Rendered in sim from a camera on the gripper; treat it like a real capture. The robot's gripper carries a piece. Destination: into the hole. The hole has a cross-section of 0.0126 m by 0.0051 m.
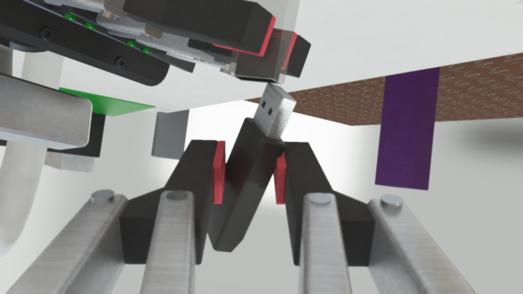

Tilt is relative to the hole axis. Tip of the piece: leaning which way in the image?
Right

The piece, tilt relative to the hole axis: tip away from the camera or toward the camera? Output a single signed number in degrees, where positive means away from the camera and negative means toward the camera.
-21.5

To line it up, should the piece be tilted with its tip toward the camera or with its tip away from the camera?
Tilt it 21.5° with its tip away from the camera.

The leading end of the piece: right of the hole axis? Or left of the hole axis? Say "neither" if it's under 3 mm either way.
Right

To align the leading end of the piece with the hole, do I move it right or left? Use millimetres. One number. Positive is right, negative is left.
-7.8

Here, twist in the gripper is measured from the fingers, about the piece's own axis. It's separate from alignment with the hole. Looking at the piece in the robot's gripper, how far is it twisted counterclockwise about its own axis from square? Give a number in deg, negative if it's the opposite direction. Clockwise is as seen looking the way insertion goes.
-19.9

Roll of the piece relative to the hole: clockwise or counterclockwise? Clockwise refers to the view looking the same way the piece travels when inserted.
Counterclockwise

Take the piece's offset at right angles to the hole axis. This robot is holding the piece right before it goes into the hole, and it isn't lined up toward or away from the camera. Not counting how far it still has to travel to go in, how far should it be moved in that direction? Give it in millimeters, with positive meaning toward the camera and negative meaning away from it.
-8.1 mm

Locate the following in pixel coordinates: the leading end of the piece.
[281, 91]

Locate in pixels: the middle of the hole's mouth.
[256, 79]

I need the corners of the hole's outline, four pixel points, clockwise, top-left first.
[233, 75], [271, 79], [278, 83], [241, 80]

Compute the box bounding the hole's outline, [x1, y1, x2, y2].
[233, 75, 278, 83]

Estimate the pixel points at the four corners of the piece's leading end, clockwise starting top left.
[267, 82], [280, 86], [297, 101], [283, 97]

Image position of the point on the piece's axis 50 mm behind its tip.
[219, 236]

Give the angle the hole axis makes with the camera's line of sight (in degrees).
79.5°

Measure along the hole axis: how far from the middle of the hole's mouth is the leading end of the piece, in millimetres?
3.4 mm

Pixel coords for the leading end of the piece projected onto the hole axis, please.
[253, 90]

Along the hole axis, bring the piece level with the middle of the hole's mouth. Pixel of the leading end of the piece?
[284, 79]

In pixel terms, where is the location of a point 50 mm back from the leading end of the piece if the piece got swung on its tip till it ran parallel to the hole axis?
[248, 271]
